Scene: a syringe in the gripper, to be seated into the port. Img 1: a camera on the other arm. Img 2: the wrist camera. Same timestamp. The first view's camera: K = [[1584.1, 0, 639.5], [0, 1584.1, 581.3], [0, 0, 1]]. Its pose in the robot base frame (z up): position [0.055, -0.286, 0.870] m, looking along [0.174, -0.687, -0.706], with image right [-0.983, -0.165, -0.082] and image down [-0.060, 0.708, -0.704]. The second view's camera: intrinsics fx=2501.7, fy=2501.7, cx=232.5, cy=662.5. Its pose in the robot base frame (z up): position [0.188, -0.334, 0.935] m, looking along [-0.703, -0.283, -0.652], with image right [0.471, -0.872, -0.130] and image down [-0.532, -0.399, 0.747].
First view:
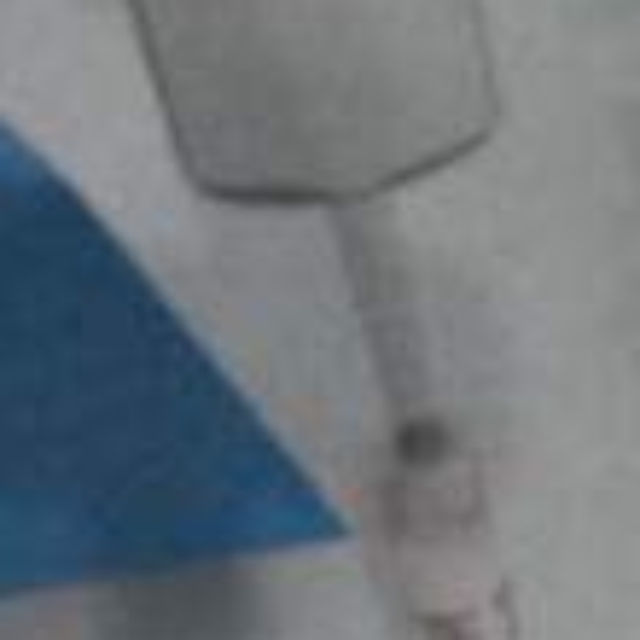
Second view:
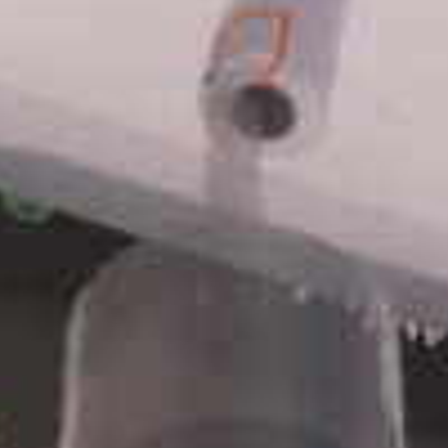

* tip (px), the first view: (422, 453)
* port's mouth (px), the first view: (420, 440)
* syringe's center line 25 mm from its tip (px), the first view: (337, 115)
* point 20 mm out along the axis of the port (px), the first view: (363, 198)
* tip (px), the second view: (232, 111)
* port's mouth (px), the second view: (262, 113)
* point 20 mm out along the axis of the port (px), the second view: (222, 308)
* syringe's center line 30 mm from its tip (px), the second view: (232, 419)
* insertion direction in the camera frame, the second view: [0.13, -0.75, 0.65]
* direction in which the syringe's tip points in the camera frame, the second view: [0.00, -0.75, 0.66]
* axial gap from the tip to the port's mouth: 0.4 mm
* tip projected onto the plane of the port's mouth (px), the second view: (233, 108)
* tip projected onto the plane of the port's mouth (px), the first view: (423, 457)
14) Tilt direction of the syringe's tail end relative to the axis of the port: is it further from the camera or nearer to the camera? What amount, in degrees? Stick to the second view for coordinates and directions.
nearer, 1°
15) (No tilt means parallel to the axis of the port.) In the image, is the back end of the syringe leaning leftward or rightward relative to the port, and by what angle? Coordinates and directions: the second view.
Rightward, 7°
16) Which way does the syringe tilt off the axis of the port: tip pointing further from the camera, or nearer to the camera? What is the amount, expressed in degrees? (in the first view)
nearer, 7°
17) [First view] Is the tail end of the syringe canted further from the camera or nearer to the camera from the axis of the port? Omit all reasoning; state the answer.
further
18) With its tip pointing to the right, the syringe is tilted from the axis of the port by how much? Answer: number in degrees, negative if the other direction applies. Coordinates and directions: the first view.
1
